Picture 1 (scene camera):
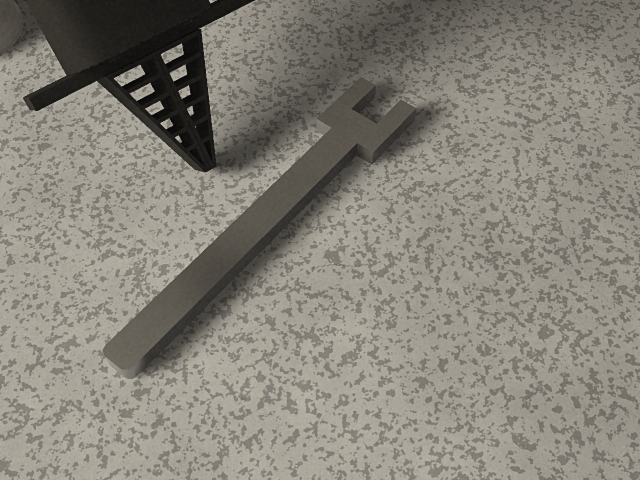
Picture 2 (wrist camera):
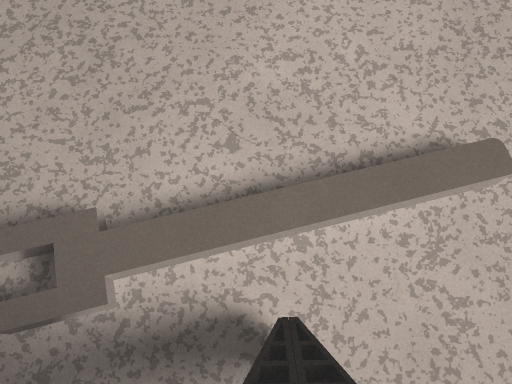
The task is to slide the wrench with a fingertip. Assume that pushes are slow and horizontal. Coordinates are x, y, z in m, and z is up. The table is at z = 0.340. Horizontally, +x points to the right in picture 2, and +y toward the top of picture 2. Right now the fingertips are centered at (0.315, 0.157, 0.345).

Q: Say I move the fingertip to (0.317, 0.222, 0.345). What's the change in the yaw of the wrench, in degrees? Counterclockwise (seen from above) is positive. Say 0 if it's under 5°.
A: 24
